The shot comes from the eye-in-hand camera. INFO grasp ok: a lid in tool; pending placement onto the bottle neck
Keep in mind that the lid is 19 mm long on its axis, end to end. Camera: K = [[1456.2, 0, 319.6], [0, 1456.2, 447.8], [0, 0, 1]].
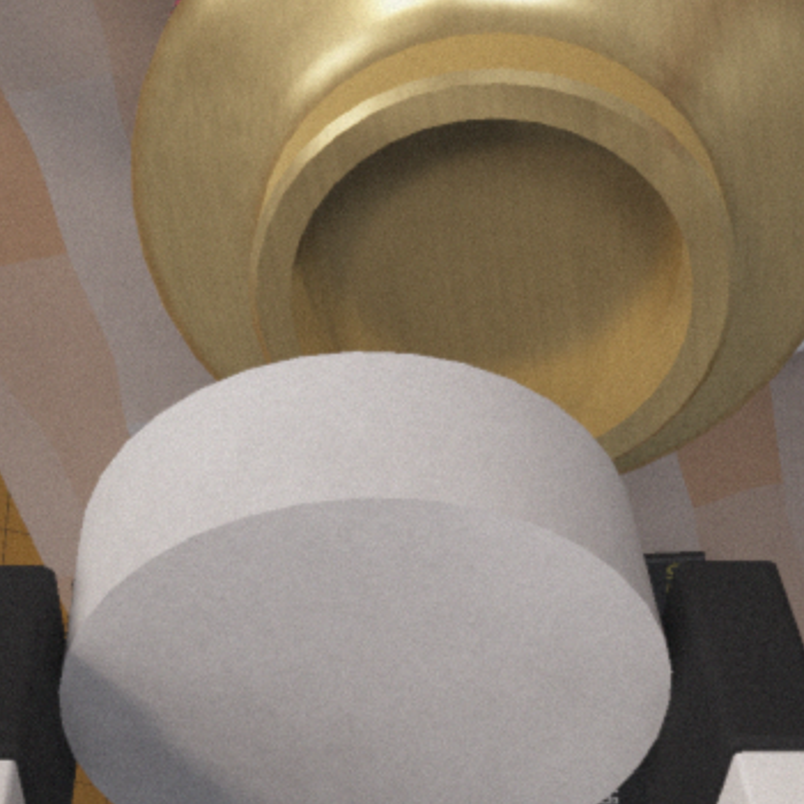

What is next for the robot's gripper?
Tilt the lid's tail end 7° to the left and 6° nearer to the camera, pivoting on its leading end. Move the lid 12 mm to the right and 18 mm nearer to the camera. Then guide it straight on.
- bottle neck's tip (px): (488, 305)
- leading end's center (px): (356, 565)
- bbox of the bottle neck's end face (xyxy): [257, 83, 727, 489]
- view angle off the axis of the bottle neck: 31°
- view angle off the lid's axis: 47°
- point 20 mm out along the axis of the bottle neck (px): (488, 413)
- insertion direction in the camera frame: [0.09, -0.60, 0.80]
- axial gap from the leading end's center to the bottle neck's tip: 23 mm
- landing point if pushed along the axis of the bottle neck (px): (371, 431)
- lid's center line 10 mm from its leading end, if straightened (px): (349, 633)
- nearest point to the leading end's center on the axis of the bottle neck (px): (488, 433)
